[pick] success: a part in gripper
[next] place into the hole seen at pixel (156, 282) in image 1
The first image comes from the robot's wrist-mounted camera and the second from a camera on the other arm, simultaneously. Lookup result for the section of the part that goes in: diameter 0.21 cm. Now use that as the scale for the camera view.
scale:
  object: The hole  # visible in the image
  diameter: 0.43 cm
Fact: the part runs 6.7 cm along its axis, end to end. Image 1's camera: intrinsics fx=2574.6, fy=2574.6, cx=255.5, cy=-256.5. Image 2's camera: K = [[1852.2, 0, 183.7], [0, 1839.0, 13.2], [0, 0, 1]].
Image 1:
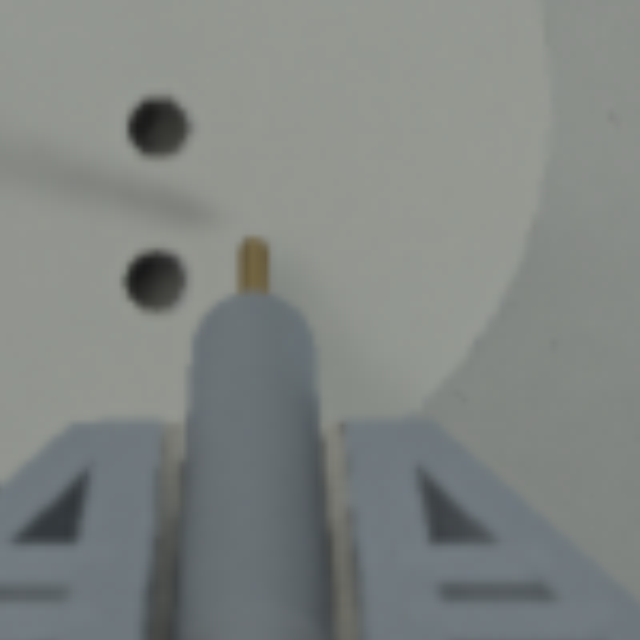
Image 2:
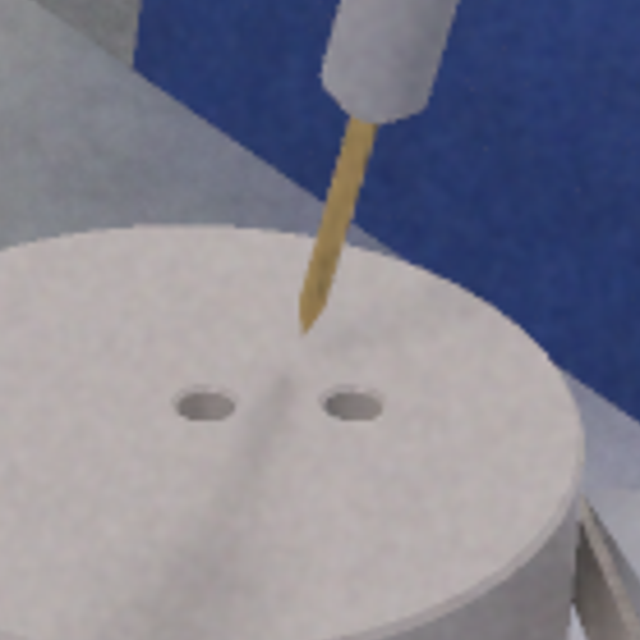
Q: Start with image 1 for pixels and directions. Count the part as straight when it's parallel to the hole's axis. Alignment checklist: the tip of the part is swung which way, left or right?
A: right
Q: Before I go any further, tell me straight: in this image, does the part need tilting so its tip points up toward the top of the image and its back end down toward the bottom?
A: No
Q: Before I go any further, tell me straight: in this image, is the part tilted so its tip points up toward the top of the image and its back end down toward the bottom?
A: Yes
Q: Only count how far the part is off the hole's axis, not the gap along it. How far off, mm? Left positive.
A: -6.6 mm
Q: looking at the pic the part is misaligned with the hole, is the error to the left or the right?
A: to the right
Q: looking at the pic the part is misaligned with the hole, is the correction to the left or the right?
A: to the left
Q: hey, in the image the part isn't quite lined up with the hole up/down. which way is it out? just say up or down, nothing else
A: up
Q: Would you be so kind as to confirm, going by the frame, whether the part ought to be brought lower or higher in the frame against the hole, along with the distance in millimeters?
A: Lower, 3.2 mm
